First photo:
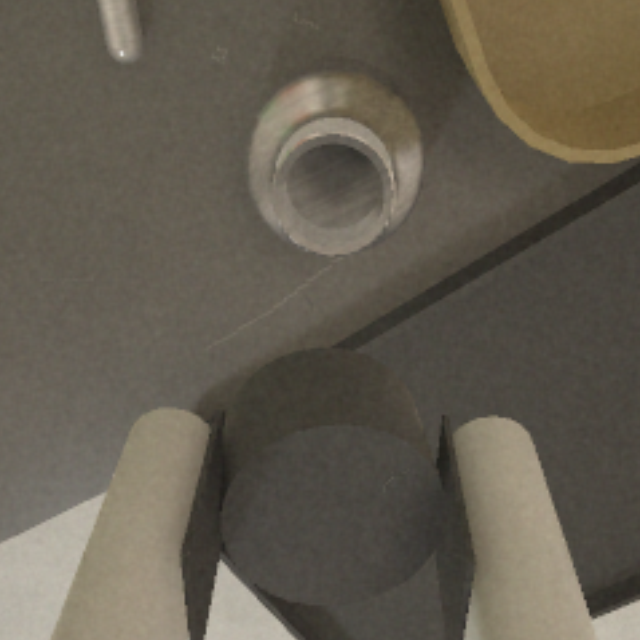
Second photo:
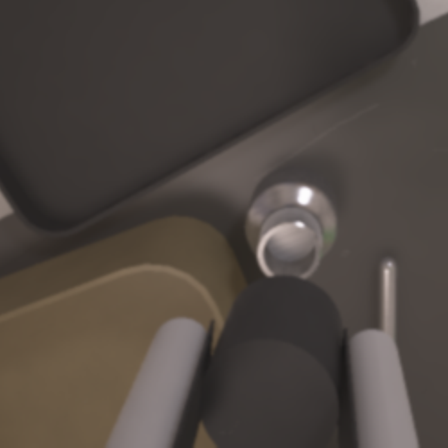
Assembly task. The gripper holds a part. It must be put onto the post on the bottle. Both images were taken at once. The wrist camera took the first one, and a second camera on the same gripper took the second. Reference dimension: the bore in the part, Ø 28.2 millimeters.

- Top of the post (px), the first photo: (333, 197)
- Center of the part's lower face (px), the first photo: (321, 435)
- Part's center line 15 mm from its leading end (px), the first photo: (329, 489)
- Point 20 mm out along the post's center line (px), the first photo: (332, 228)
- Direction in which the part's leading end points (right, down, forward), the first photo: [-0.08, -0.57, 0.82]
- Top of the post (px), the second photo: (289, 253)
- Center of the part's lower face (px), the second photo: (284, 329)
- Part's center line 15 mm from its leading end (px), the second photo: (274, 376)
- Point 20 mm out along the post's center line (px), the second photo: (286, 285)
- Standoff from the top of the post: 65.1 mm
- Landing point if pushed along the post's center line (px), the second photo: (295, 210)
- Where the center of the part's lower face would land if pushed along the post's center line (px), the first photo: (328, 280)

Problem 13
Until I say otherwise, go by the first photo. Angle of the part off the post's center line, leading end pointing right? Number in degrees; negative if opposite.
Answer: -6

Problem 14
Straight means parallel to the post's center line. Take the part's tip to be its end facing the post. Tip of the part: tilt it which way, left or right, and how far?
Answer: 6° to the right

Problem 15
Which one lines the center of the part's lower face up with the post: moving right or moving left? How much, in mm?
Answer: 0.2 mm right

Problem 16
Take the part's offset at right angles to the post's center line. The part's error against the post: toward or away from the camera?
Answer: Away

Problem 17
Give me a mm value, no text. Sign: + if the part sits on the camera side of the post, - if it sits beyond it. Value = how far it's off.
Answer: -18.4
